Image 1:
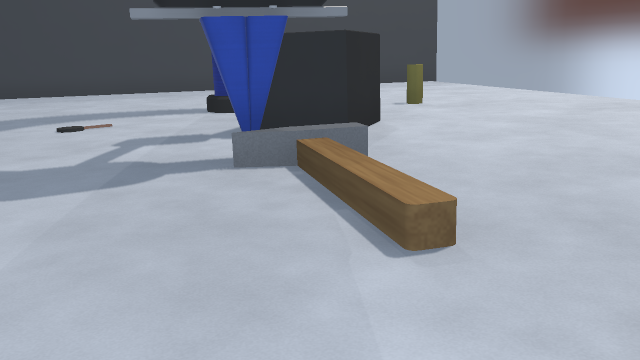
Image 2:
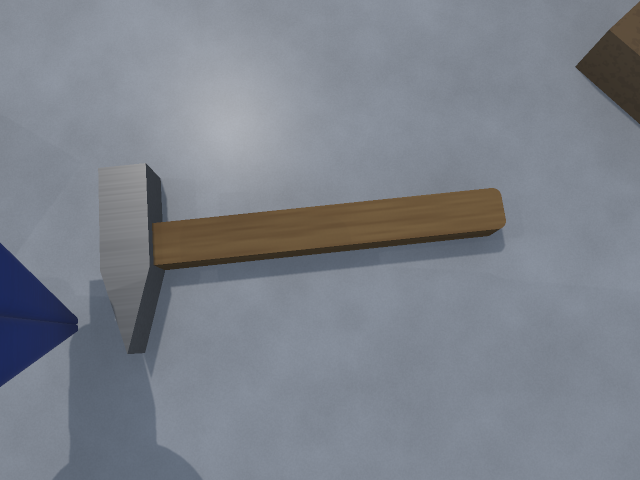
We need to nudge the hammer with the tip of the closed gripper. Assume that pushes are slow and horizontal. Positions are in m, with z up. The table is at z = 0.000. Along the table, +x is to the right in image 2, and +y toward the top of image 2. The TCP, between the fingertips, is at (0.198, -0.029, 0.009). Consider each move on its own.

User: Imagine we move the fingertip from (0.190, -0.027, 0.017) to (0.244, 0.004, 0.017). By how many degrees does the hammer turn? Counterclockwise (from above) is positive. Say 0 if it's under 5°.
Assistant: 28

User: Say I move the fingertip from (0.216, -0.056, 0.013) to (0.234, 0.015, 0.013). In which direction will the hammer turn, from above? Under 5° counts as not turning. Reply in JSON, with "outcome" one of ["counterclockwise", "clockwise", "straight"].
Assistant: {"outcome": "counterclockwise"}

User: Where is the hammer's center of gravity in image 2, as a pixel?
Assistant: (155, 241)

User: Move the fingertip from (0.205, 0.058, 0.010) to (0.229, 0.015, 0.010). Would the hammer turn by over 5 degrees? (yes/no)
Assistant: no

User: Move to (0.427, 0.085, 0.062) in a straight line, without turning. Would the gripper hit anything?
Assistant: Yes

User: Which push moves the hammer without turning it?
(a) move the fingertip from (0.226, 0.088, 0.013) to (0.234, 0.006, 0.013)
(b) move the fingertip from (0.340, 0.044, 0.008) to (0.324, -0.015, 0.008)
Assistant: (a)

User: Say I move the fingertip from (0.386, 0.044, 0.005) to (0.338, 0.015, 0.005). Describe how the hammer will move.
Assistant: It slides, and turns clockwise by about 10° (seen from above).

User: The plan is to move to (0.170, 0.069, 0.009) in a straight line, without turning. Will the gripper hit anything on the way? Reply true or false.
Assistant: false

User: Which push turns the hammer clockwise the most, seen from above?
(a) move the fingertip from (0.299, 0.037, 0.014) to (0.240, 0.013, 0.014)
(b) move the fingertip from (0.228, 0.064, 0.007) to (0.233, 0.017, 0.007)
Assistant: (a)

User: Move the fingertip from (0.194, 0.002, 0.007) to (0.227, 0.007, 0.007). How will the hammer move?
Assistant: It slides along with almost no turn.
